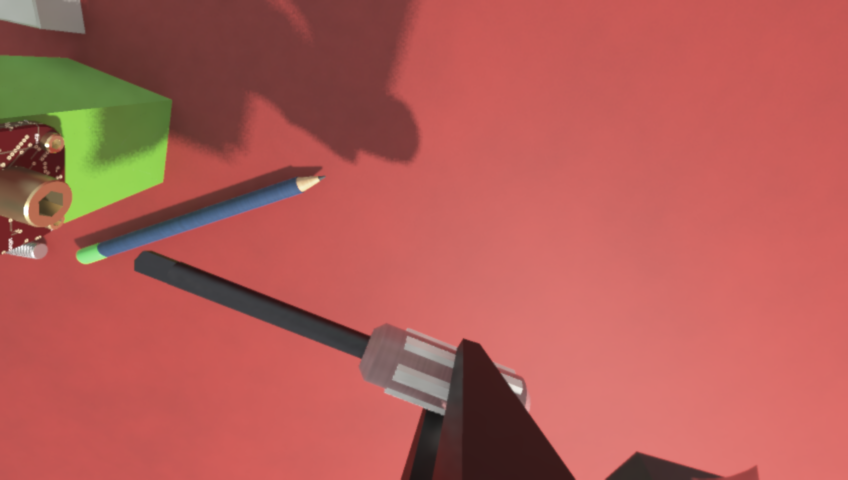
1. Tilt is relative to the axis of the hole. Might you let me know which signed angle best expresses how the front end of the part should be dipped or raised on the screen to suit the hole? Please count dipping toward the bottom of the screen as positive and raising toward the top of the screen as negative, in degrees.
+3°
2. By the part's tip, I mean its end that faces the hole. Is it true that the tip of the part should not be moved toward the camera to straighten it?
No
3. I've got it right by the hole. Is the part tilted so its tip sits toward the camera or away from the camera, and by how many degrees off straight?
Tip away from the camera, 4°
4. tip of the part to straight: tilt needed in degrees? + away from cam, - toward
-4°
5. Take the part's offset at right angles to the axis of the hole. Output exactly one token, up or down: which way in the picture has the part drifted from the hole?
down
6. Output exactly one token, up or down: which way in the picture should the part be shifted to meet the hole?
up
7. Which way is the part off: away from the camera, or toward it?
away
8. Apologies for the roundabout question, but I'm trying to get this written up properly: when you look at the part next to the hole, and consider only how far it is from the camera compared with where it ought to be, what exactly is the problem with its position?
It's too far from the camera
